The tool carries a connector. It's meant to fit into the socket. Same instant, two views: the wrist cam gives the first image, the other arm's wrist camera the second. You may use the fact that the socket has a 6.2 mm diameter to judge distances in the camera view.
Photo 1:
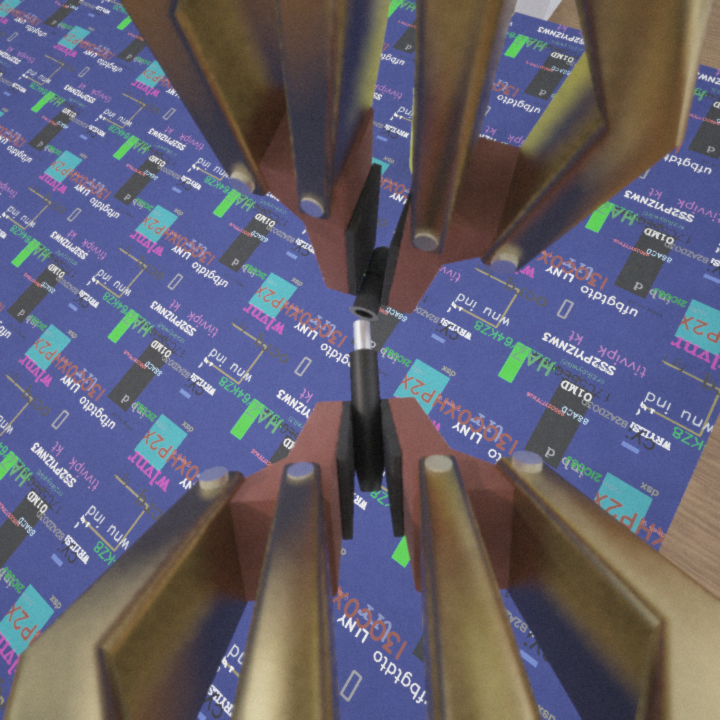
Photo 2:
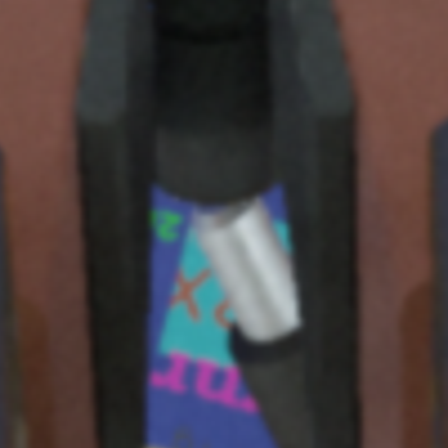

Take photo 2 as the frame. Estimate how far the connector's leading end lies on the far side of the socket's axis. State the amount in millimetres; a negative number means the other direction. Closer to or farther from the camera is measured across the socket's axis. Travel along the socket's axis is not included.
-0.2

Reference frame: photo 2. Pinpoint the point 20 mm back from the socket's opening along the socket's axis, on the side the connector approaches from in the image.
[227, 395]

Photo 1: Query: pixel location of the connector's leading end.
[361, 321]

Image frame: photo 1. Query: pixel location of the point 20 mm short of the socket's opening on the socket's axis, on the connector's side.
[343, 370]

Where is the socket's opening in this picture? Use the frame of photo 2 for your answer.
[217, 164]

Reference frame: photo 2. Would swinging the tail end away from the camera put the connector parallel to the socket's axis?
Yes

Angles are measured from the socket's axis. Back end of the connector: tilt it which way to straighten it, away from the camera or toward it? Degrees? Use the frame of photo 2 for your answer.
Away from the camera, 4°

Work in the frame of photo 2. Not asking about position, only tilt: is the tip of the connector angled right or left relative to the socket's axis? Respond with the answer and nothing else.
Left

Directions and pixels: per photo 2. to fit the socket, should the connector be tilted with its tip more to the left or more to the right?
right

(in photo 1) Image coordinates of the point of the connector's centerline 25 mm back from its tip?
[365, 397]

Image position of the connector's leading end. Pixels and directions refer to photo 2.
[219, 198]

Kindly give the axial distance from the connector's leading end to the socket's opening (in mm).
2.7 mm

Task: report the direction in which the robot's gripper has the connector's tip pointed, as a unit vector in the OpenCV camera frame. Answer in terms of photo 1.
[-0.05, -0.96, 0.27]

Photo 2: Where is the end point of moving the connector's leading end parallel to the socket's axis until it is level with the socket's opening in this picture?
[218, 165]

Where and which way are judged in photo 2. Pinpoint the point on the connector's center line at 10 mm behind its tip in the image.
[274, 310]

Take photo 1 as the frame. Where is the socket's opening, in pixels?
[363, 314]

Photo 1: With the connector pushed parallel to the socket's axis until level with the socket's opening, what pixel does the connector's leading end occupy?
[364, 313]
